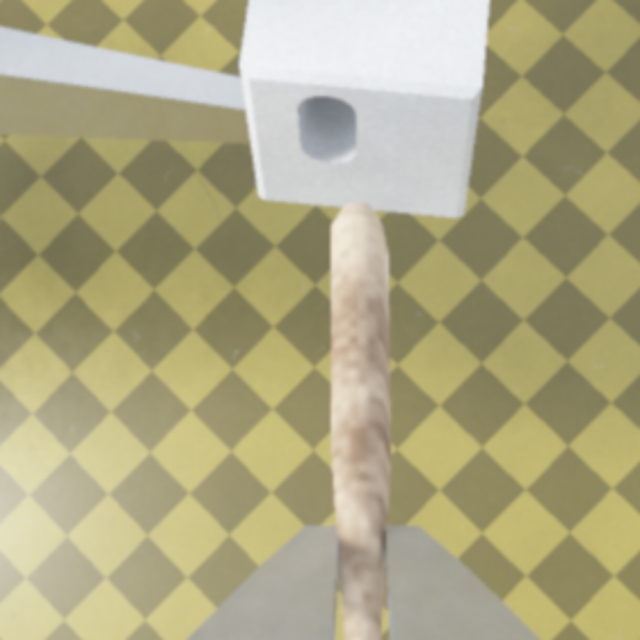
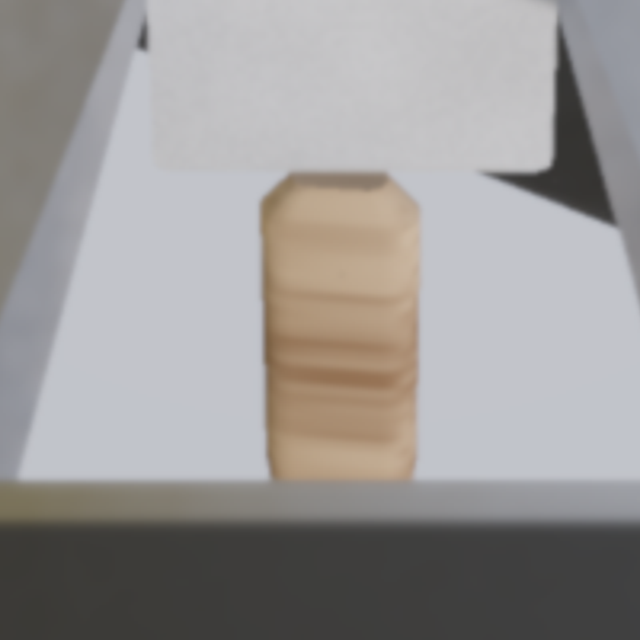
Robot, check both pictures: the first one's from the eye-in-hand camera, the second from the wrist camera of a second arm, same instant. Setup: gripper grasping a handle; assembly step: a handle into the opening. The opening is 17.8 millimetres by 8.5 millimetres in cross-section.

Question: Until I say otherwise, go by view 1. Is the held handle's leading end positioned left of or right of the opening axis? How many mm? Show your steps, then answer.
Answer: Leading end at (360, 218), opening at (327, 130)
Gap along the axis ≈ 10.3 mm
Pushed straight in, it lands at (367, 158)
Its miss has a component of 42.3 px right
Scale that way ≈ 6.75 px/mm
Offset = 42.3 / 6.75 = 6.3 mm
Answer: right, 6.3 mm
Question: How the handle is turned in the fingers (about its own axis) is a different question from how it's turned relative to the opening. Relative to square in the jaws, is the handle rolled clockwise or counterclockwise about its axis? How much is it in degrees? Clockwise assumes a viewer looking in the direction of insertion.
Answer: counterclockwise, 6°
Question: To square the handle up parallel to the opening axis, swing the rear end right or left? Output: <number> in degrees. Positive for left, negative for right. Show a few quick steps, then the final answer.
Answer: Leading end at (360, 218)
50 mm back along its center line: (362, 544)
If it were straight, that would be at (324, 542)
The difference has a component of 37.3 px right
At about 7.33 px/mm, that's 37.3 / 7.33 = 5.1 mm
Its rear end leans asin(5.1 / 50) = 6° that way, so its leading end points left
Answer: +6
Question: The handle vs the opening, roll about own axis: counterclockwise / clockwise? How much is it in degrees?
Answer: counterclockwise, 6°
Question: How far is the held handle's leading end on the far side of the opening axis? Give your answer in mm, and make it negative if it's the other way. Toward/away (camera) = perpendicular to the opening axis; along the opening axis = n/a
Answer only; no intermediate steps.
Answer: +6.1
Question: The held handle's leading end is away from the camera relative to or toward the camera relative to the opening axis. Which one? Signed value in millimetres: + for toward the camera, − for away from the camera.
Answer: -6.1
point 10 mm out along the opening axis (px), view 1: (320, 190)
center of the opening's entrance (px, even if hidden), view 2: (407, 113)
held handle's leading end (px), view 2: (339, 176)
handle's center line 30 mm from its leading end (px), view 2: (340, 407)
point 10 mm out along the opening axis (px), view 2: (406, 204)
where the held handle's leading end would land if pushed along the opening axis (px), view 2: (339, 84)
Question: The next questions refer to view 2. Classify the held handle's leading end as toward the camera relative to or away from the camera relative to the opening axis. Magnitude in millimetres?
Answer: away, 5.7 mm
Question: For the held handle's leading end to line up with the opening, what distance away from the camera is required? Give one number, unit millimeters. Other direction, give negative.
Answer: -5.7
